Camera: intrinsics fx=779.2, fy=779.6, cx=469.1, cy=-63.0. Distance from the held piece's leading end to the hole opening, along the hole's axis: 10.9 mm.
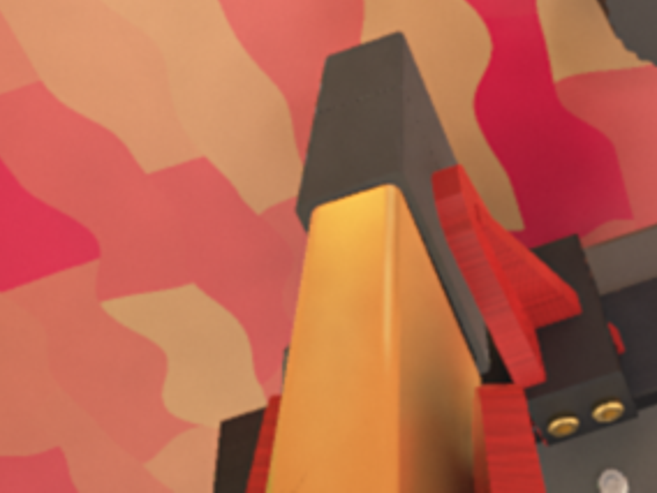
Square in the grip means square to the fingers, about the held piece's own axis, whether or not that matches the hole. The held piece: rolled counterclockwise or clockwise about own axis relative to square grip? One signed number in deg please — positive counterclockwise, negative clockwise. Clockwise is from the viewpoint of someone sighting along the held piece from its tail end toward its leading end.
20
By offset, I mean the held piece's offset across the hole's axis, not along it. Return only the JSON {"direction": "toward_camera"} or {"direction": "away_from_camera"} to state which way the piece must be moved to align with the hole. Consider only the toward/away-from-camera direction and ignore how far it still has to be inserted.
{"direction": "away_from_camera"}
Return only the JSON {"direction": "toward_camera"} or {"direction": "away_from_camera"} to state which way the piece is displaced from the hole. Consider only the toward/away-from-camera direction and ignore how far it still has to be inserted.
{"direction": "toward_camera"}
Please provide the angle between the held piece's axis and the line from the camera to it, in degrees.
44°
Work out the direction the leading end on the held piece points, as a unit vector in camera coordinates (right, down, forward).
[-0.08, -0.33, 0.94]
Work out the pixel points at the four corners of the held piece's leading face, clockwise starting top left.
(316, 209), (393, 184), (475, 377), (406, 399)
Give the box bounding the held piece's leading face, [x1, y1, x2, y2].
[316, 184, 475, 399]
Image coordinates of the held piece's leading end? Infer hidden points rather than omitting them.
(400, 298)
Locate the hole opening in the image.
(397, 292)
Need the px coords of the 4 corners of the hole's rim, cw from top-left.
(304, 210), (396, 179), (481, 367), (398, 394)
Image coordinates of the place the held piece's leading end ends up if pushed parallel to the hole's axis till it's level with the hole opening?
(400, 236)
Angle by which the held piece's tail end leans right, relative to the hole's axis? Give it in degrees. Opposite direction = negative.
0
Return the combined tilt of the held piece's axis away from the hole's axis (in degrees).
0°
